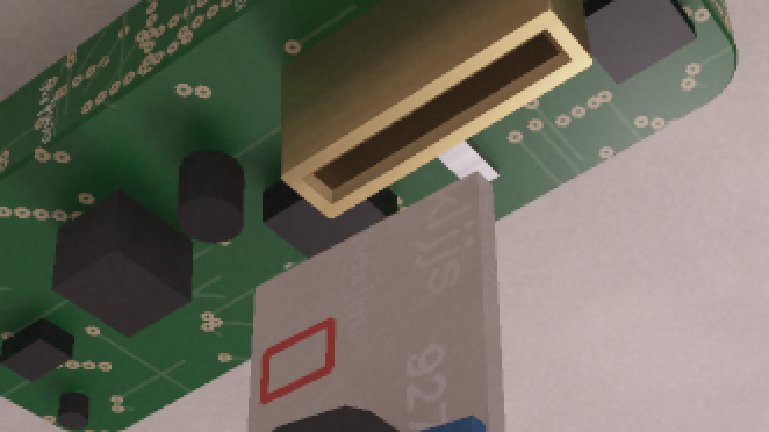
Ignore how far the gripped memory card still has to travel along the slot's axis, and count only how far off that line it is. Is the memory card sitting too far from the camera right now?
Yes
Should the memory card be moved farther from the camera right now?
No
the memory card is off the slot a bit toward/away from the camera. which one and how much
away, 5.9 mm
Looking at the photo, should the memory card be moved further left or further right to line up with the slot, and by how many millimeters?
Further right, 5.9 mm
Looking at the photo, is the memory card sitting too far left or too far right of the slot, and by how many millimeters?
Too far left, 5.9 mm
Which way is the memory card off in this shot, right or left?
It's off to the left.
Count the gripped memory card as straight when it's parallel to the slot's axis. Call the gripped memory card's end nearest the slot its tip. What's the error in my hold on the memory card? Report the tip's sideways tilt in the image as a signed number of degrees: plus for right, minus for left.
2°
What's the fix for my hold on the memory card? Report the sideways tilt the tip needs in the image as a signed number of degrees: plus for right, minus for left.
-2°
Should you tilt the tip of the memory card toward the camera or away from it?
away
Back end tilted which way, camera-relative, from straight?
Away from the camera.
